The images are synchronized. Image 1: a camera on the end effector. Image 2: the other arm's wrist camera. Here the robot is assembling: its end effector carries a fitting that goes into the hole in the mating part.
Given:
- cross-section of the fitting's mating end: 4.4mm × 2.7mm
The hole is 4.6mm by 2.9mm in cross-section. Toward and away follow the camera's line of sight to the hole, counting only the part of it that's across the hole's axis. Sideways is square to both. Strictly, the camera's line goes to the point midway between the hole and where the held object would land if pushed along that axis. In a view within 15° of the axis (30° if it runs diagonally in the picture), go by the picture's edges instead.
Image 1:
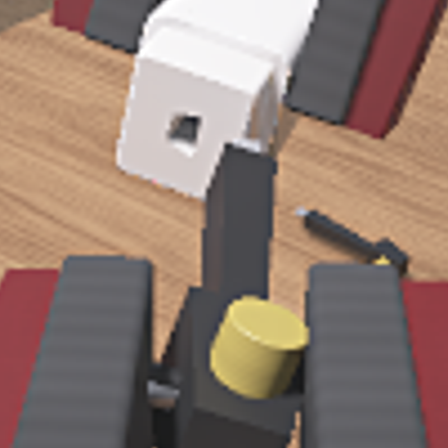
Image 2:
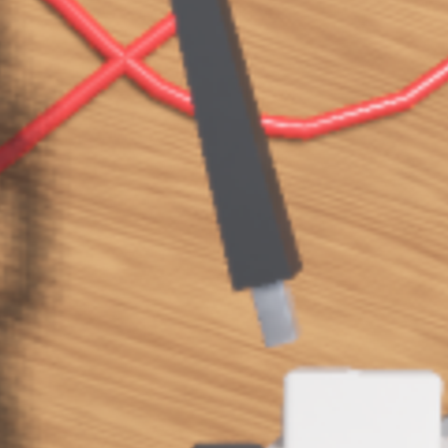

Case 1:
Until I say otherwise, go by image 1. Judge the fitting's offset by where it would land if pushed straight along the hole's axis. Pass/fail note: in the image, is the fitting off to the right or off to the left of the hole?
Off to the right
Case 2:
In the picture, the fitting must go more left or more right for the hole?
More left
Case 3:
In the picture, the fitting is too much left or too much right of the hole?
Too much right
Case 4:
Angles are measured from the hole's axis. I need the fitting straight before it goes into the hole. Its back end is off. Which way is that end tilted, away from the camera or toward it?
Toward the camera.
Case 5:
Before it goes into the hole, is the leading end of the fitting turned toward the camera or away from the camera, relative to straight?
away
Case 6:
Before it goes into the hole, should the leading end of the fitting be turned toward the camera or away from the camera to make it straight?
toward
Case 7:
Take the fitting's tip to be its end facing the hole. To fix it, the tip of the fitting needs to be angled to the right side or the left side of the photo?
It needs to be angled to the right side.
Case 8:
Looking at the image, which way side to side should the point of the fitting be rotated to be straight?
Right
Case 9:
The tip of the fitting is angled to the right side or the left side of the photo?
It is angled to the left side.
